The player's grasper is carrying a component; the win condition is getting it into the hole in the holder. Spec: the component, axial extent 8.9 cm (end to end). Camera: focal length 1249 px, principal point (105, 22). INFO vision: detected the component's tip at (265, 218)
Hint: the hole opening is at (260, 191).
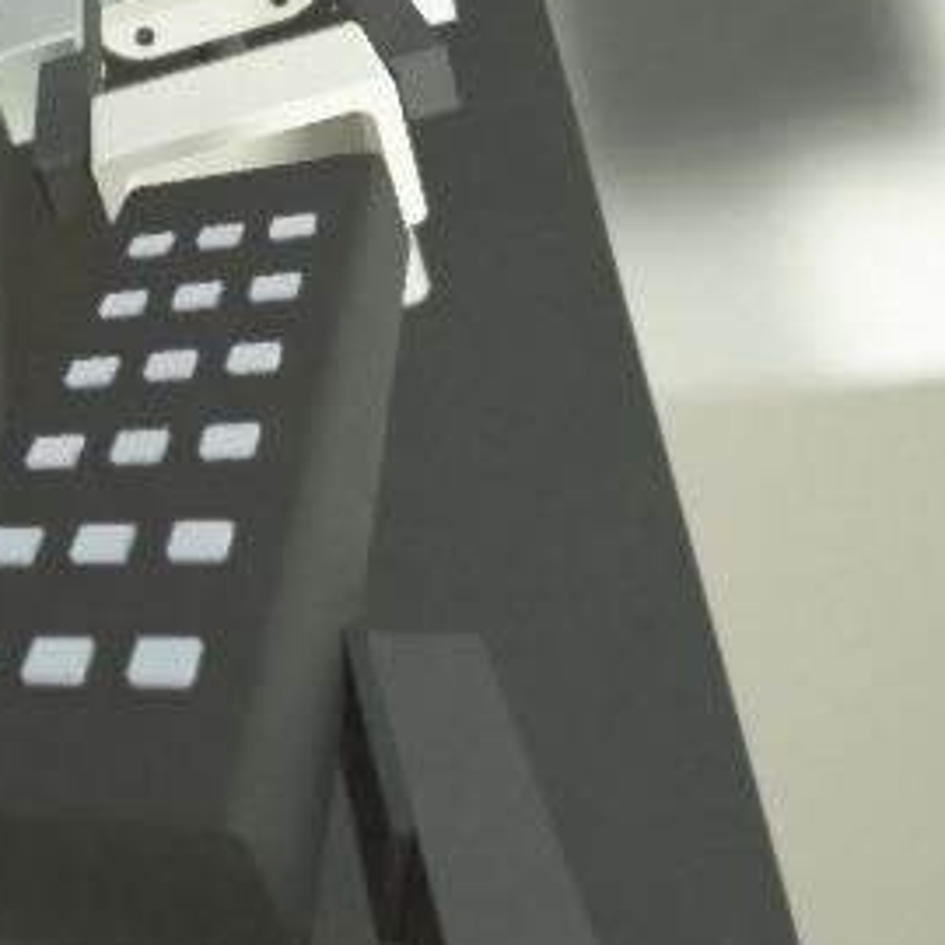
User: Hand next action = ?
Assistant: Tilt the component's tail end 19° right, pivoting on its leading end. Turn it 2° clockwise, as seen from its tail end. Shift the component 3.6 mm farther from the camera. Then guide it straight in.
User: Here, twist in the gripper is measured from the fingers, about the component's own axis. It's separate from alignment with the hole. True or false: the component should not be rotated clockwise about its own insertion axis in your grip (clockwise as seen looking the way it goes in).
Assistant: False
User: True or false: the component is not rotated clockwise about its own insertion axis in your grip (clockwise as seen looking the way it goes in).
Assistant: True
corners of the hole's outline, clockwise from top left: (119, 176), (372, 104), (398, 206), (153, 274)
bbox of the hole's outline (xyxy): [119, 104, 398, 274]
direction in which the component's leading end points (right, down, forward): [0.29, -0.41, 0.86]
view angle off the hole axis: 29°
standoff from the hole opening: 13.9 mm
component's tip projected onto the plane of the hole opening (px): (252, 170)
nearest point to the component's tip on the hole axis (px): (274, 240)
